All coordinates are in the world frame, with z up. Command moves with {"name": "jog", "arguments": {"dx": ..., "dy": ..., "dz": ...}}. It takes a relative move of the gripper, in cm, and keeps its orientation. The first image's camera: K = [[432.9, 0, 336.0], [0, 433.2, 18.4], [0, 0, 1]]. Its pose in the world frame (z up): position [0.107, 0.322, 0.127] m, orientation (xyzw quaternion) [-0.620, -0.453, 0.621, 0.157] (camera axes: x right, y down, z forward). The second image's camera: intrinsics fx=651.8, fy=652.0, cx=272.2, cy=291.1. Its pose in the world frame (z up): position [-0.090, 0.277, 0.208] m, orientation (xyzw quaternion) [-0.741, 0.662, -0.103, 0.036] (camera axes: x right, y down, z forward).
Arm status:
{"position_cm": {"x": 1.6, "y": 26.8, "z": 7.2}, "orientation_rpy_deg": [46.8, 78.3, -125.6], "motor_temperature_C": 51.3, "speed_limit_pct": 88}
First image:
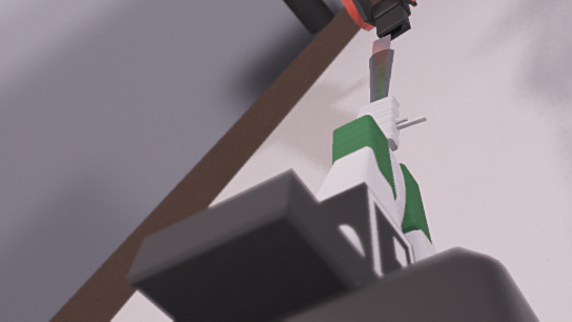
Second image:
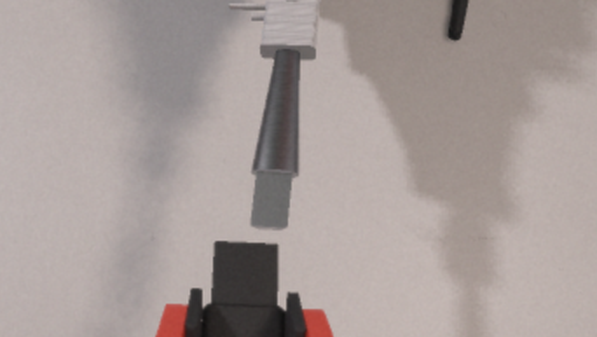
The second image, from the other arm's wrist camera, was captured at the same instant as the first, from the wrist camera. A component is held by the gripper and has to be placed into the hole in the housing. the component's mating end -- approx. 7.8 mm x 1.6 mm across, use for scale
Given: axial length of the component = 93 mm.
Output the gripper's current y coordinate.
26.8
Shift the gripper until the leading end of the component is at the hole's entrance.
{"name": "jog", "arguments": {"dx": -0.4, "dy": 0.4, "dz": -0.1}}
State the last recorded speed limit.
88%
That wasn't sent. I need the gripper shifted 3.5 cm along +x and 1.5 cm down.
{"name": "jog", "arguments": {"dx": 3.5, "dy": 0.0, "dz": -1.5}}
